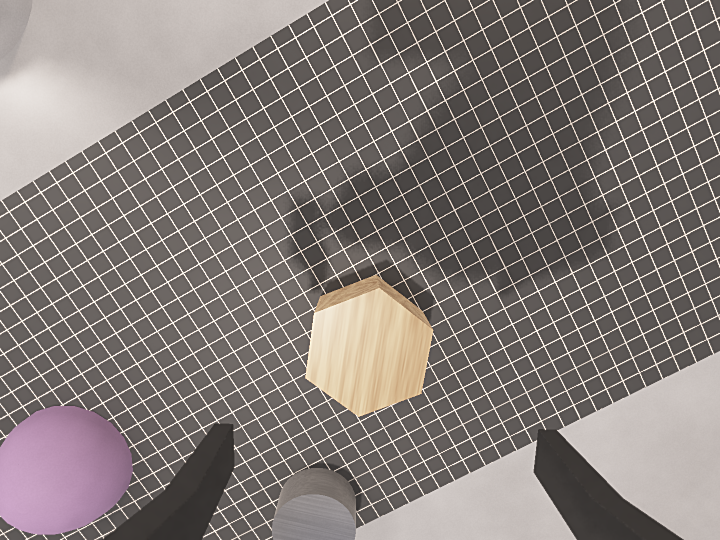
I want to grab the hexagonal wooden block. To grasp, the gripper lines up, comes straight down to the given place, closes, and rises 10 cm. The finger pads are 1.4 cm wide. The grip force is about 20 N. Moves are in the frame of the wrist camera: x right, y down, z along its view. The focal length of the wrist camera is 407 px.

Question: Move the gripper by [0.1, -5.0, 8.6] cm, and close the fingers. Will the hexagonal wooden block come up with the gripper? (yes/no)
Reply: no

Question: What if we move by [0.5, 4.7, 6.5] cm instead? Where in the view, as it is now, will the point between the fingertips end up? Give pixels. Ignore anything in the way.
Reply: [386, 489]

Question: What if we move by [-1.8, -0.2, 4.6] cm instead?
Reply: [334, 394]

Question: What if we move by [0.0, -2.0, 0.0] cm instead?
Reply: [385, 380]

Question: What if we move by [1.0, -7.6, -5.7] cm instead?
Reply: [476, 121]
